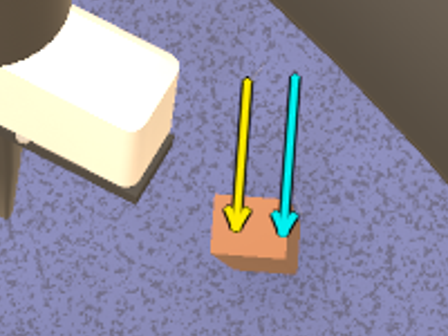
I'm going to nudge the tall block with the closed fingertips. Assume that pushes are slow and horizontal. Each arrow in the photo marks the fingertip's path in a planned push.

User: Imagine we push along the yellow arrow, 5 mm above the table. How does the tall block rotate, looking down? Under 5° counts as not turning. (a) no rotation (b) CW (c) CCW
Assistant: c
